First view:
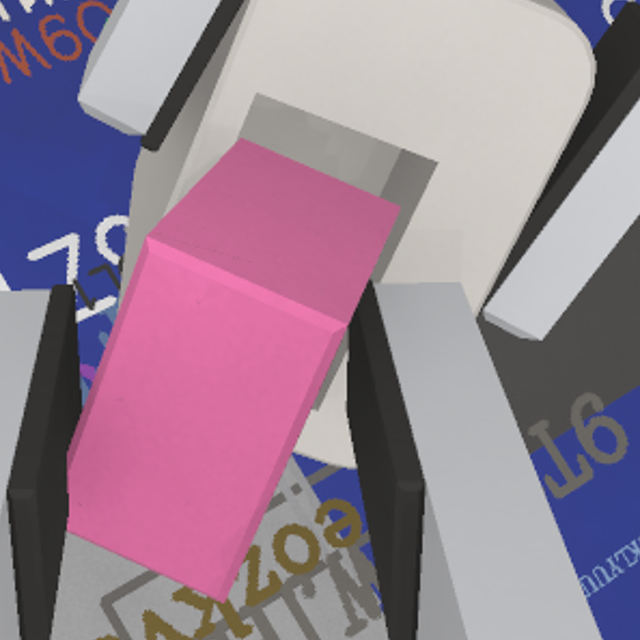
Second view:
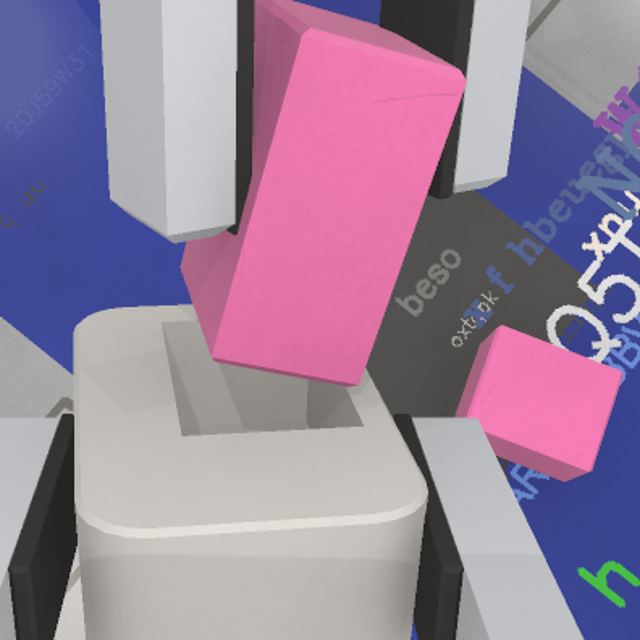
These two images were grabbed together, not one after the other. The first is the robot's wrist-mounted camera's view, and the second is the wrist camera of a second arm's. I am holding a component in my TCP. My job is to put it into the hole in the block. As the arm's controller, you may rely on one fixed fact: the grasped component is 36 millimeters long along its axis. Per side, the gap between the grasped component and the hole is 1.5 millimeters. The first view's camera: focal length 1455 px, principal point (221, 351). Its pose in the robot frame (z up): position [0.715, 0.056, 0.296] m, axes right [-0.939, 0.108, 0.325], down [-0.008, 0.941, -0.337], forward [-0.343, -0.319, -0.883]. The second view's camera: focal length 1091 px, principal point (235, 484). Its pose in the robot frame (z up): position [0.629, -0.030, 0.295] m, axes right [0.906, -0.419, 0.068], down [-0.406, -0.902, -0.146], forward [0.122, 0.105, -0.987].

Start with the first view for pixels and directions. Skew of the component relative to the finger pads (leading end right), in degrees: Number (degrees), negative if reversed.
14
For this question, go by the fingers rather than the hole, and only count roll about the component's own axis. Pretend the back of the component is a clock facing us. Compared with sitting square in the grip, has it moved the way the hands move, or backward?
It has moved the way the hands move, 21°.
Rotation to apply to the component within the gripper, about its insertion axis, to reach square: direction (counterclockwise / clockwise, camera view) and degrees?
counterclockwise, 21°
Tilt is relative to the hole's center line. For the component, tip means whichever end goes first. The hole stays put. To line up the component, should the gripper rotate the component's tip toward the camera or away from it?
Rotate the tip 6° toward the camera.
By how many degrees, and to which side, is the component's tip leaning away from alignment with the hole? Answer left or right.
14 degrees, right
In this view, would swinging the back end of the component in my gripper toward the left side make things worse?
Yes
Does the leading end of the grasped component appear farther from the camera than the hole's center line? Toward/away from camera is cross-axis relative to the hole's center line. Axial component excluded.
yes
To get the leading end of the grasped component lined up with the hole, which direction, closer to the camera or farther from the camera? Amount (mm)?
1 mm closer
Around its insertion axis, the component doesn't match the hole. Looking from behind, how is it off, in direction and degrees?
Counter-clockwise by 2°
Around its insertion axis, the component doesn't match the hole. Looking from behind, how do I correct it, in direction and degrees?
Clockwise by 2°
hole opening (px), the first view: (288, 260)
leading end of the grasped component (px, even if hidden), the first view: (271, 292)
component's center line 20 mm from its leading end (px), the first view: (228, 361)
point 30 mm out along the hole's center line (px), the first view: (306, 390)
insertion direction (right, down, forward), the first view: [-0.01, -0.45, 0.89]
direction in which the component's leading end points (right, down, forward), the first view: [0.24, -0.36, 0.90]
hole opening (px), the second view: (253, 369)
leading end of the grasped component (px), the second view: (261, 327)
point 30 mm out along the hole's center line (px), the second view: (258, 123)
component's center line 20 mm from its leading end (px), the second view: (308, 171)
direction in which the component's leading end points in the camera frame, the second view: [-0.26, 0.85, 0.46]
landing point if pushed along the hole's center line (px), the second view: (260, 360)
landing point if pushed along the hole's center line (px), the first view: (270, 275)
